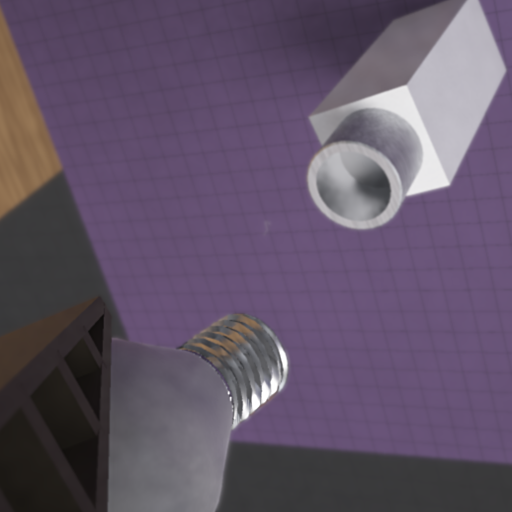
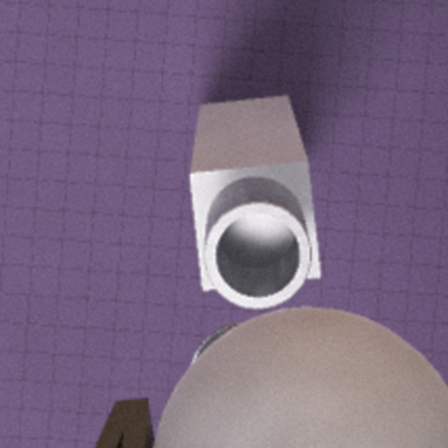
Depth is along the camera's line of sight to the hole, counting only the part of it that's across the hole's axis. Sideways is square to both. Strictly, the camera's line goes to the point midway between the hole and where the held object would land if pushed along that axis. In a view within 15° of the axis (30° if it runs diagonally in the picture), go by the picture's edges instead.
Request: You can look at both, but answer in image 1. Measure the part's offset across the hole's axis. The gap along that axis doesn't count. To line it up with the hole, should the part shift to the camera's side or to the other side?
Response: the camera's side

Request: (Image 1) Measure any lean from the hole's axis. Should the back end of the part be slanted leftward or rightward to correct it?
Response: It should be slanted rightward.
